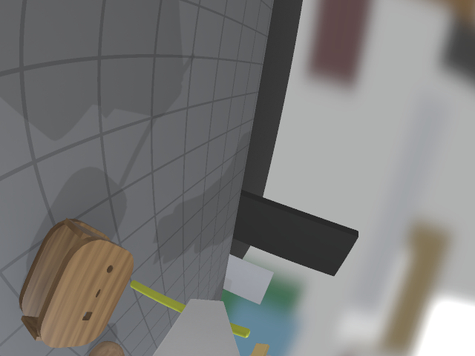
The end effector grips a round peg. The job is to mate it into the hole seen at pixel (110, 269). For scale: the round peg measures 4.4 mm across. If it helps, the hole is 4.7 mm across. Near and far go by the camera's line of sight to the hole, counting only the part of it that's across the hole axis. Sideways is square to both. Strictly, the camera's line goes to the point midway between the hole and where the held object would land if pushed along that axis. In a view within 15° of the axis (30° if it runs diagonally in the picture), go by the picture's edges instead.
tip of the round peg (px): (132, 283)
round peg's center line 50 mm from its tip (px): (216, 322)
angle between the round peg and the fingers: 66.4 degrees
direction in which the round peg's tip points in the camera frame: [-0.93, -0.16, 0.34]
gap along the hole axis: 12 mm
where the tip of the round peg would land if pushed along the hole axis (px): (116, 271)
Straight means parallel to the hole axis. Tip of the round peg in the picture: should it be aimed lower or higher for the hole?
higher
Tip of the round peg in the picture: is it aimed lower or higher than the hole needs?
lower
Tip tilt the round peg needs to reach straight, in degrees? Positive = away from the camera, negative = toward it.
-8.1°
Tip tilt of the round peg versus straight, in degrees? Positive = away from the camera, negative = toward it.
+8.1°
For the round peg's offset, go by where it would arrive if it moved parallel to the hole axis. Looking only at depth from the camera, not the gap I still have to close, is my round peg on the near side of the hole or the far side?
It's on the far side.
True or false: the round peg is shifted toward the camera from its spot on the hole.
False
